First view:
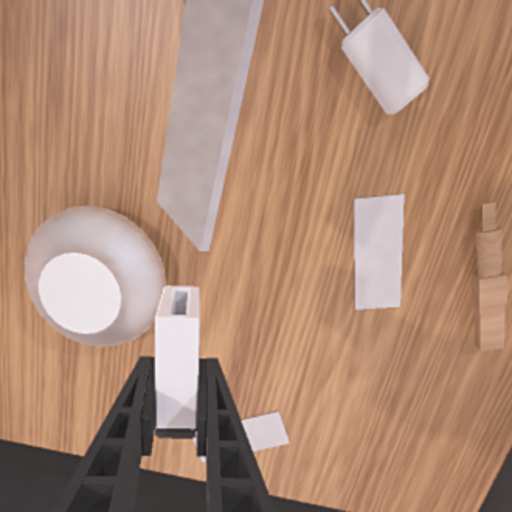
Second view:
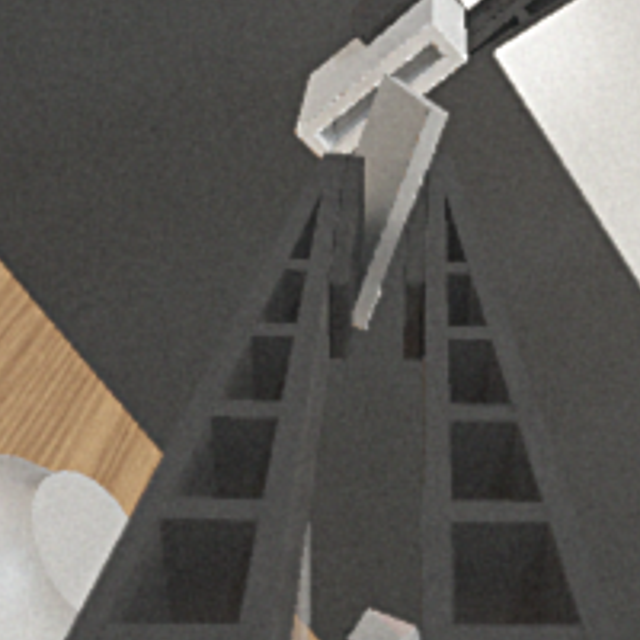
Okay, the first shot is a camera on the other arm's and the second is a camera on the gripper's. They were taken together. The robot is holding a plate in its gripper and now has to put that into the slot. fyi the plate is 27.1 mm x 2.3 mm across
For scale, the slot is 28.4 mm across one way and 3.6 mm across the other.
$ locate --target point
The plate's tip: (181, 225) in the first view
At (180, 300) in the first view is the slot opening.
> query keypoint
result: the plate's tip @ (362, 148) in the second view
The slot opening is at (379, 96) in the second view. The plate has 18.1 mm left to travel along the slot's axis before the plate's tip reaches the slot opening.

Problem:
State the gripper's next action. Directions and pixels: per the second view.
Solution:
Tilt the plate's rear end 5 degrees to the left and 20 degrees further from the camera, pivoting on its tip. Roll it 27 degrees clockwise, as seen from its rear end. Move the plate 1.9 mm to the right and 2.2 mm nearer to the camera. Then push it straight in.
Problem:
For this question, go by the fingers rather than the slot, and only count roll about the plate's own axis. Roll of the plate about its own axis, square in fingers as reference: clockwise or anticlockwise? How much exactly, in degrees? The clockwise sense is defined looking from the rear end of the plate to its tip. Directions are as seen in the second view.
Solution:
clockwise, 19 degrees
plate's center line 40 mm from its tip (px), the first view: (213, 42)
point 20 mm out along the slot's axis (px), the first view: (181, 218)
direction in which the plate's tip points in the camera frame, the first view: [-0.22, 0.77, 0.61]
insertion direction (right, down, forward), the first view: [-0.04, 0.93, 0.35]
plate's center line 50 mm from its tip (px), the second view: (385, 196)
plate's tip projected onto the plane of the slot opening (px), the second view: (368, 106)
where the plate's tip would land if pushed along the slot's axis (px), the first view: (180, 297)
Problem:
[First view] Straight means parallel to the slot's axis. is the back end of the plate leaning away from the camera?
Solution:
no
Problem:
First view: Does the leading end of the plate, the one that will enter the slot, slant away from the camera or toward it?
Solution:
away
